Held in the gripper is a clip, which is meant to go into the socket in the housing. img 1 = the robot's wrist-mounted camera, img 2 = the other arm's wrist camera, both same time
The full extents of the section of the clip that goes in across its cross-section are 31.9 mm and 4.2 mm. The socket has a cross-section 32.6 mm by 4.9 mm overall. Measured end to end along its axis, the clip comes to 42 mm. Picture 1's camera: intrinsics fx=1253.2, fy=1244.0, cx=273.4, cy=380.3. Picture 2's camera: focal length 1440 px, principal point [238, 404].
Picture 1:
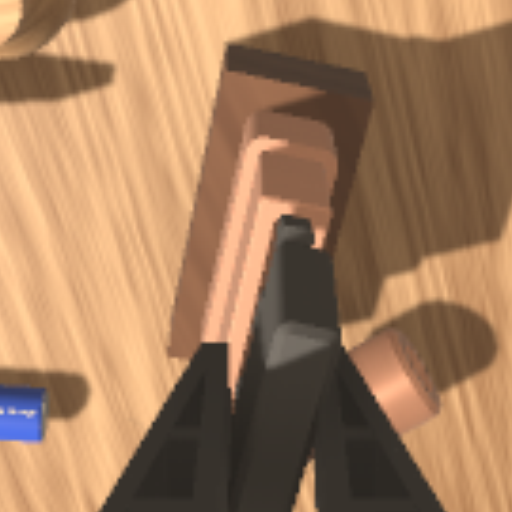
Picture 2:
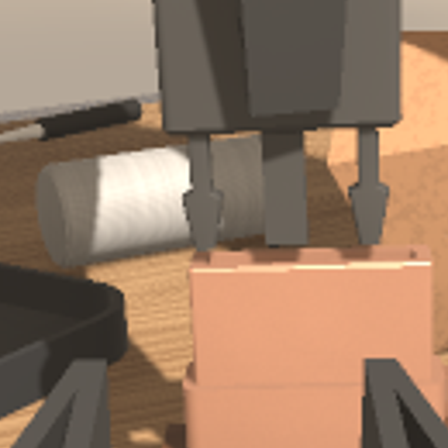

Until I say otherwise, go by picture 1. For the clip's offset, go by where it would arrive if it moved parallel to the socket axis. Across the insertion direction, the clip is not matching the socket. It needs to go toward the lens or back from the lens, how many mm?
Back from the lens, 3 mm.

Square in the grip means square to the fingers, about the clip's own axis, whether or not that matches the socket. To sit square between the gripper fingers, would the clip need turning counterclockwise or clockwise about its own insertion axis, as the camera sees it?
Counterclockwise
